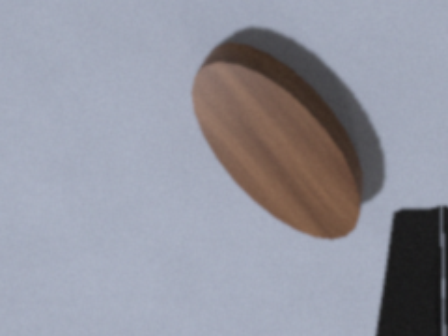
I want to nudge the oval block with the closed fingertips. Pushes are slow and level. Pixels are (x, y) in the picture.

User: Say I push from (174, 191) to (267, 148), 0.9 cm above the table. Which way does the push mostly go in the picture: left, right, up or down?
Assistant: right

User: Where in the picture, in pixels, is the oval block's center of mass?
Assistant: (282, 144)

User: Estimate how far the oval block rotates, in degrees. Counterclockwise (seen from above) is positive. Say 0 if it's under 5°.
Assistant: 0
